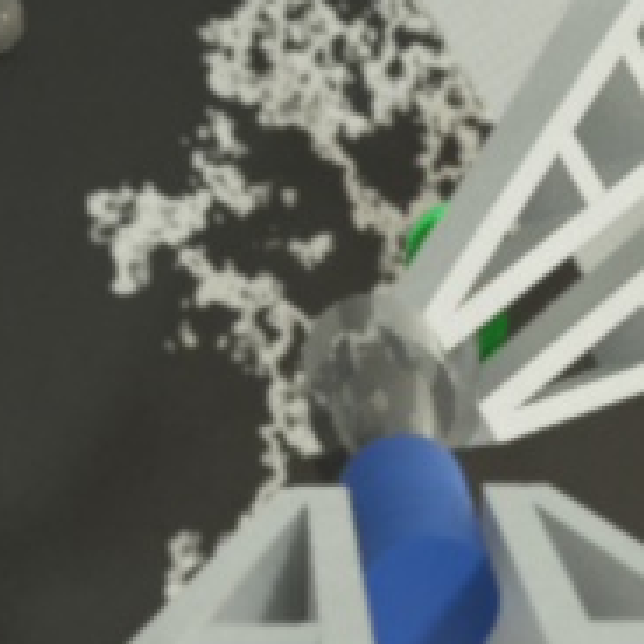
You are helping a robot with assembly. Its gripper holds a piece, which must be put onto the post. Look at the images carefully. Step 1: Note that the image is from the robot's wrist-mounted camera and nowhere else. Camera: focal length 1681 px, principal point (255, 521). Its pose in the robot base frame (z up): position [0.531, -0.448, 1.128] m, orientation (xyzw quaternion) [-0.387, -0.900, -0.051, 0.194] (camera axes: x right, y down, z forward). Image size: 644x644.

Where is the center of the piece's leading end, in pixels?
(370, 358)
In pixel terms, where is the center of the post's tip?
(445, 417)
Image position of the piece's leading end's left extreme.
(303, 352)
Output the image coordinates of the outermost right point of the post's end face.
(479, 421)
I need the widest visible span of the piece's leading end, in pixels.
136
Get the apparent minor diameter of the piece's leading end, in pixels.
129
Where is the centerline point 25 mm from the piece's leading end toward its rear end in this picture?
(392, 454)
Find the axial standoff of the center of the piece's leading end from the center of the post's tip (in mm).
0.9
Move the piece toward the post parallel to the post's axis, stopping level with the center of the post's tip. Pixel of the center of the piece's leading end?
(371, 355)
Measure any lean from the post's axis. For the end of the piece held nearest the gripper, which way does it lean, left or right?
right
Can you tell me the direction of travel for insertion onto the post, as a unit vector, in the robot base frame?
[-0.62, 0.05, -0.78]
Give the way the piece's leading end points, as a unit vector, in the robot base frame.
[-0.55, -0.04, -0.83]
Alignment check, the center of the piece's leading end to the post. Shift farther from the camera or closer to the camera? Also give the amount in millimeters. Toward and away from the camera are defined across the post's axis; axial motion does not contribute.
4.8 mm farther
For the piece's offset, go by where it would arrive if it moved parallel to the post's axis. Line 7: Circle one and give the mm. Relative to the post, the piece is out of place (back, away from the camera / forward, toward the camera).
Forward, toward the camera, 4.8 mm
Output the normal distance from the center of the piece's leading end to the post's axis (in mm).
8.7
